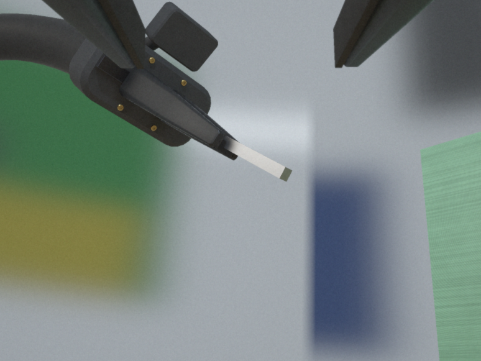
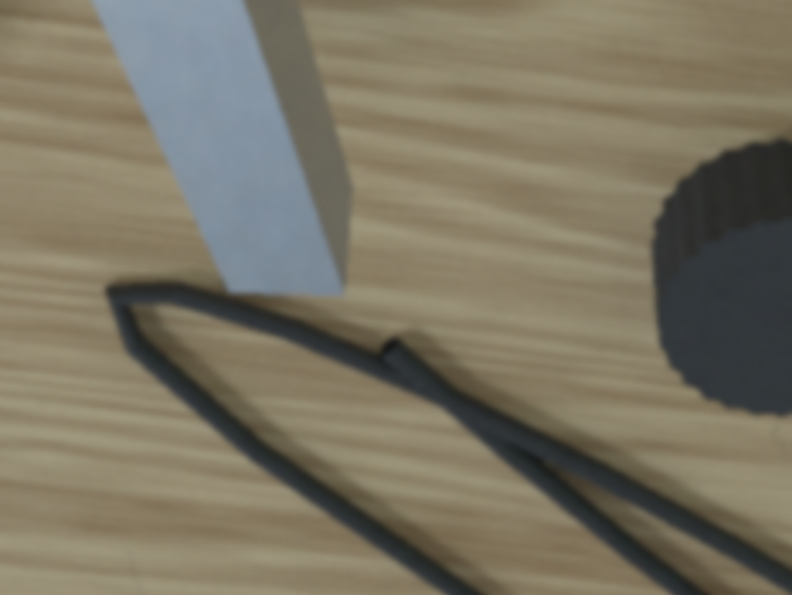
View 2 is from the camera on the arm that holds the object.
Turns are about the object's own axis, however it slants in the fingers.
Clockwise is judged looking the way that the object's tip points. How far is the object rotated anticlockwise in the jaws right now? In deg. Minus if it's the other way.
-6
